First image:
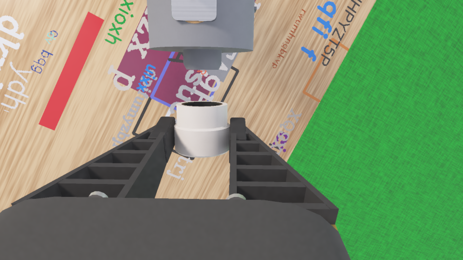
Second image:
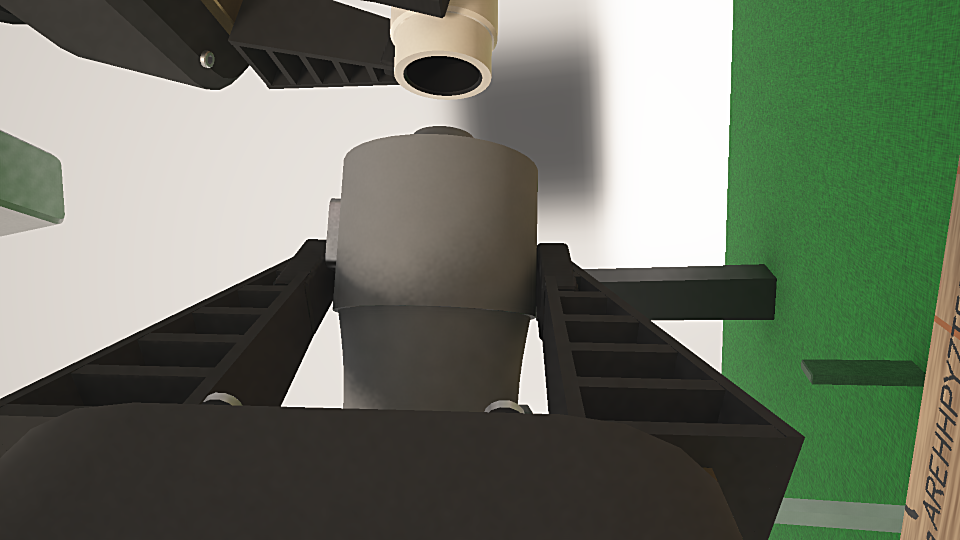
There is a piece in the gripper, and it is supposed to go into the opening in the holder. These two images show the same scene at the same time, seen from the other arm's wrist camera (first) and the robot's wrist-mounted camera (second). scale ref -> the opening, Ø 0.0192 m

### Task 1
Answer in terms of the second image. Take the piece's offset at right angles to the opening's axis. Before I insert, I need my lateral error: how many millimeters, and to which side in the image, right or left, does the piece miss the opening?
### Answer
1 mm, right
